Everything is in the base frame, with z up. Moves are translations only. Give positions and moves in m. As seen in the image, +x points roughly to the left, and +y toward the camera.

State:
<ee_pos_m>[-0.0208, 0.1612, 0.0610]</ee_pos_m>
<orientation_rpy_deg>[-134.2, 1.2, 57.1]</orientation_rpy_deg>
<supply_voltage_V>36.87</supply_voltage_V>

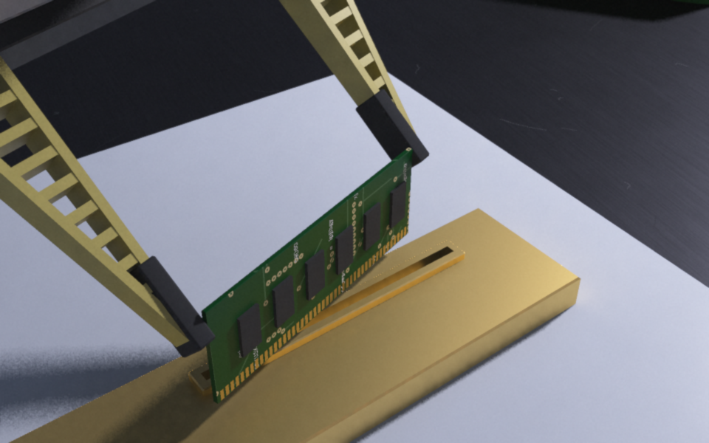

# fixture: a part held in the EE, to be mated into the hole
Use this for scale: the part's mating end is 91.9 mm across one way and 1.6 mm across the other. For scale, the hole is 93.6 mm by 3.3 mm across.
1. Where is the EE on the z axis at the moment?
0.0610 m

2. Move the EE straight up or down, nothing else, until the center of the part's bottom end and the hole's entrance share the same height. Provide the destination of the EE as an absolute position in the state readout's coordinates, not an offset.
[-0.0208, 0.1612, 0.0582]

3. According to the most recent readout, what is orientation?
[-134.2, 1.2, 57.1]
